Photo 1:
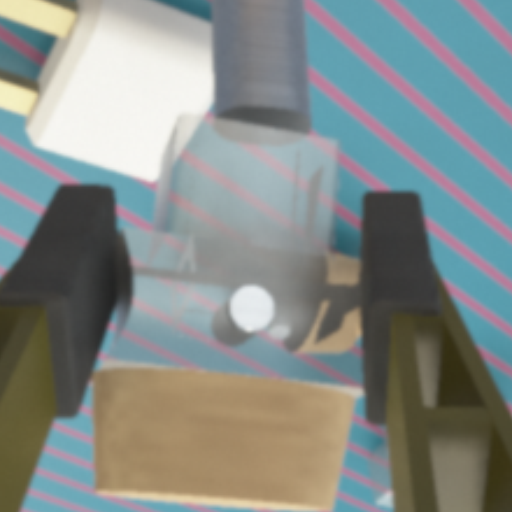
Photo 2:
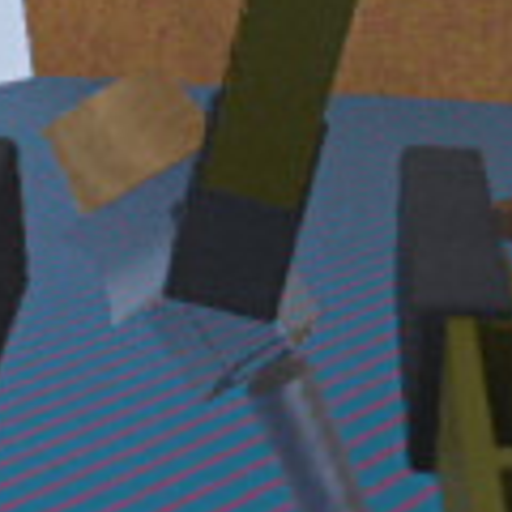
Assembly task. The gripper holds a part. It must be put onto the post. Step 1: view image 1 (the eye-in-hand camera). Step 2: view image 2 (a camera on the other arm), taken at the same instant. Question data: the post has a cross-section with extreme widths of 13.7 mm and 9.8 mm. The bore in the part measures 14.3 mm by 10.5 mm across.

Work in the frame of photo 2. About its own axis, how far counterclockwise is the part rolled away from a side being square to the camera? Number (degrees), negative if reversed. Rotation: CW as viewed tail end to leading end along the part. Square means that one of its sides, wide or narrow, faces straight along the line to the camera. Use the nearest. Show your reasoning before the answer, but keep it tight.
Across its leading end, its midline runs from [215, 385] to [311, 332]
Square to the camera, that would run from [213, 389] to [312, 328]
So it's rolled about 20° clockwise
Answer: -20

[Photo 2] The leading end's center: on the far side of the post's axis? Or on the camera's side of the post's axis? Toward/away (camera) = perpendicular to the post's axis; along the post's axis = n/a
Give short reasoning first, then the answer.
Photo 2: leading end at [262, 358], post at [276, 375]
Photo 1: leading end at [248, 148], post at [262, 126]
Let g be the gap along the axis, d the offset away from photo 2's camera, and s the offset to the right in photo 2
s ≈ -1.0 mm
In photo 2 it looks 3.2 mm out along the axis: 0.96 g + 0.27 d = 3.2
In photo 1 it looks -2.1 mm across the axis (right is positive): -1.0 d - 0.04 s = -2.1
Solving: g = 2.7 mm, d = 2.1 mm
Answer: far side

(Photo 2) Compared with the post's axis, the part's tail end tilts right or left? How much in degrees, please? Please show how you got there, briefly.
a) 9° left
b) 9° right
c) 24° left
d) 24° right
Leading end at [262, 358]
30 mm back along its center line: [161, 193]
If it were straight, that would be at [189, 181]
The difference has a component of 30.0 px left
At about 6.58 px/mm, that's 30.0 / 6.58 = 4.6 mm
Its tail end leans asin(4.6 / 30) = 9° that way, so its leading end points right
Answer: a

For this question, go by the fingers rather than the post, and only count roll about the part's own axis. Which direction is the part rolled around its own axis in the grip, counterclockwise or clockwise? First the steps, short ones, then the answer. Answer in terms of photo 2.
Across its leading end, its midline runs from [215, 385] to [311, 332]
Square in the fingers, that would run from [213, 388] to [312, 328]
So it's rolled about 16° clockwise
Answer: clockwise

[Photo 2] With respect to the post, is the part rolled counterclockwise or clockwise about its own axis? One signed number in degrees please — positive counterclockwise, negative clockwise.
-2

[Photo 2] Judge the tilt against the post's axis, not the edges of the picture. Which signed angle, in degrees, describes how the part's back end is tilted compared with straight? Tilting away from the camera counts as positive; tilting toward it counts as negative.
+7°

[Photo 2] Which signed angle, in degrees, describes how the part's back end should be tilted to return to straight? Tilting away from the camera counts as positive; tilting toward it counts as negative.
-7°
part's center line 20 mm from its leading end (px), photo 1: [235, 289]
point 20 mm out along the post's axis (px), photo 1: [267, 258]
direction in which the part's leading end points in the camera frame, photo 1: [0.07, -0.95, 0.29]
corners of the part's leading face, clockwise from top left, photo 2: [231, 364], [323, 314], [297, 352], [196, 407]
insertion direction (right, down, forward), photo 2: [0.36, 0.91, 0.18]
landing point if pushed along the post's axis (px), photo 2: [269, 374]
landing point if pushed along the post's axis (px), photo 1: [247, 131]
